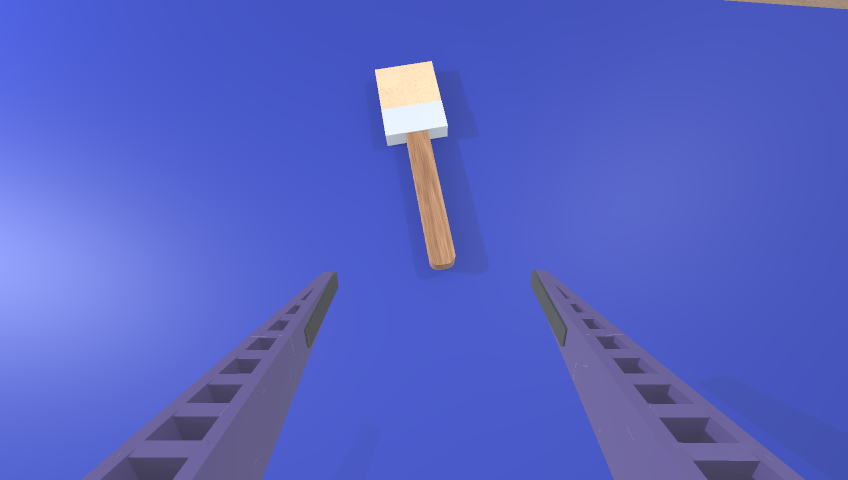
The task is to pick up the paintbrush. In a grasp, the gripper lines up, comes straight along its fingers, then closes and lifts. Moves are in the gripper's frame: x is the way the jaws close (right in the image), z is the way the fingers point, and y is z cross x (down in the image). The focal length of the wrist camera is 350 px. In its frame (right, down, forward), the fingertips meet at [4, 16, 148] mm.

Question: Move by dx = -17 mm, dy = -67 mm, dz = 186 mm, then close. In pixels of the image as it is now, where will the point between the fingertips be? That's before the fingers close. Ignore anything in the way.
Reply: [411, 96]

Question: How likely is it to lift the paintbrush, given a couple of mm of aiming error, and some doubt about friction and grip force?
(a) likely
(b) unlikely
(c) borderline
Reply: a

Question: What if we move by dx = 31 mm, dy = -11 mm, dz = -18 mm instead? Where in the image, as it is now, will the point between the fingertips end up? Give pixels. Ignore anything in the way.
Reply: [519, 276]

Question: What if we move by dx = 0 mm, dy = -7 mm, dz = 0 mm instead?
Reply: [433, 263]

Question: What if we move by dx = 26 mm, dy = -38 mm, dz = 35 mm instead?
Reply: [487, 169]

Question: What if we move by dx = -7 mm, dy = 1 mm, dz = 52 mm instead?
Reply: [421, 232]

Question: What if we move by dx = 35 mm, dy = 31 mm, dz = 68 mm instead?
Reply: [488, 266]

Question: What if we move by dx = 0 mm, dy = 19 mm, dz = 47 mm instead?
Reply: [433, 266]

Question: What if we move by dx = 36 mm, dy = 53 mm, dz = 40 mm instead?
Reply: [495, 322]

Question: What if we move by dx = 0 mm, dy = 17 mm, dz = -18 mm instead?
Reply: [434, 338]
